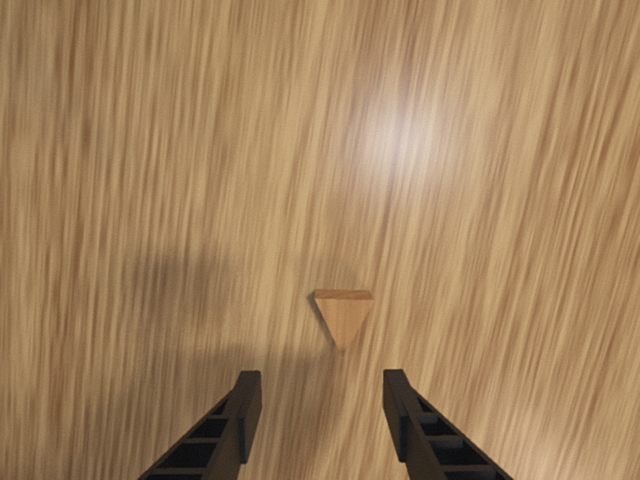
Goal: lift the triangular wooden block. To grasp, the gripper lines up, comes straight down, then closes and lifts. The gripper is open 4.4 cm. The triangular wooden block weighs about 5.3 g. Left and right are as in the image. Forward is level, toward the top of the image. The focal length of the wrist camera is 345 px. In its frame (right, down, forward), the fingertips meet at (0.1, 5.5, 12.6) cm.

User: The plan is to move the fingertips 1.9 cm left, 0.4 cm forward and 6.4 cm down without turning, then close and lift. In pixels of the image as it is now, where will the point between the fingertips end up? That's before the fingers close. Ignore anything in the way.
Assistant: (287, 316)

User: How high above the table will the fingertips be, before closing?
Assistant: 0.7 cm

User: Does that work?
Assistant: No.

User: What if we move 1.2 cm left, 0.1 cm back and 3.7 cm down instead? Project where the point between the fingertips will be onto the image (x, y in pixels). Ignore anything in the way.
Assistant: (296, 346)

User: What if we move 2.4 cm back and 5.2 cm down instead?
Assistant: (321, 375)

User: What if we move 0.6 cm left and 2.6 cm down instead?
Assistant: (308, 355)

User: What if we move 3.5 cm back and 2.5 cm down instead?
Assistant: (321, 431)
